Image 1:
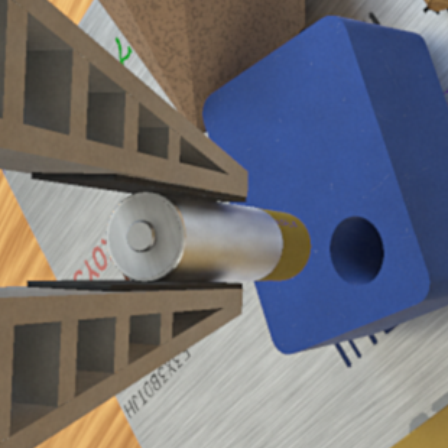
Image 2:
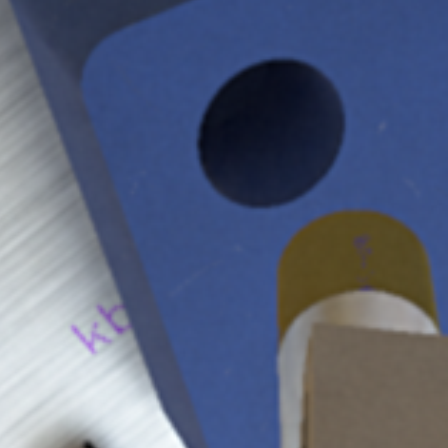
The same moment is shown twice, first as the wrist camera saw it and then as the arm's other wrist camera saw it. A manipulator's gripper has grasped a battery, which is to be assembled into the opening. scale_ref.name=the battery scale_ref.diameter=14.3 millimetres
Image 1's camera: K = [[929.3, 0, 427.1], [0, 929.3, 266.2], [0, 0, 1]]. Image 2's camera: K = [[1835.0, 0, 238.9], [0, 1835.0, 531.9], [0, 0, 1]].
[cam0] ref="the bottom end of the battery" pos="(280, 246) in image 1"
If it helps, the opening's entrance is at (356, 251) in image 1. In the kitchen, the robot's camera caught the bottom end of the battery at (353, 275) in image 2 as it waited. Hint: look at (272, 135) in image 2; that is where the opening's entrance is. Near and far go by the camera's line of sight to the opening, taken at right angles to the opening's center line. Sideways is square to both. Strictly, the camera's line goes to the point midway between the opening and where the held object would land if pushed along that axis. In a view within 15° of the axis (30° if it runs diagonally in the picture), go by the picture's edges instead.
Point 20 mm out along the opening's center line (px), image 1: (298, 257)
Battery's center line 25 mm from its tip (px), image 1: (221, 242)
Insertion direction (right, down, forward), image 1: [0.57, -0.09, 0.82]
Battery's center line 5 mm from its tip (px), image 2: (355, 304)
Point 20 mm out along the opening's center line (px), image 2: (344, 213)
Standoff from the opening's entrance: 27 mm
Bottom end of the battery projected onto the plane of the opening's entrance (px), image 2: (255, 163)
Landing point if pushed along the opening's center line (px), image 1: (361, 238)
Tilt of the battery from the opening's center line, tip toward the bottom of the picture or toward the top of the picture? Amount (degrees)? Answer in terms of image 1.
4 degrees down
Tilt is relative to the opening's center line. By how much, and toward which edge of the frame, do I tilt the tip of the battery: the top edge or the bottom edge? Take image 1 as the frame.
4° toward the top edge
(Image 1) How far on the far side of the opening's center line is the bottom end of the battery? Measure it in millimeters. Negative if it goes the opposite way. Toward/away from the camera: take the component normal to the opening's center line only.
-2
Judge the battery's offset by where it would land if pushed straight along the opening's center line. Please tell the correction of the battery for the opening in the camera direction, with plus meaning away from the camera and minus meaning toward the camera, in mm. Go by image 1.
+2 mm
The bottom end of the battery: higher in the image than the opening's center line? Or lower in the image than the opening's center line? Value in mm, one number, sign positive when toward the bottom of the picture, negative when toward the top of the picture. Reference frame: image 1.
-3
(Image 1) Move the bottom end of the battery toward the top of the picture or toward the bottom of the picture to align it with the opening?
Down
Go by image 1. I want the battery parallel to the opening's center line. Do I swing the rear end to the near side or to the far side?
Far side
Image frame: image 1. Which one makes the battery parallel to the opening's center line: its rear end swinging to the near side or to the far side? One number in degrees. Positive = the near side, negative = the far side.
-19
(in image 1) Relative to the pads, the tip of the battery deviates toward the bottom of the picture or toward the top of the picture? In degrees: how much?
0 degrees
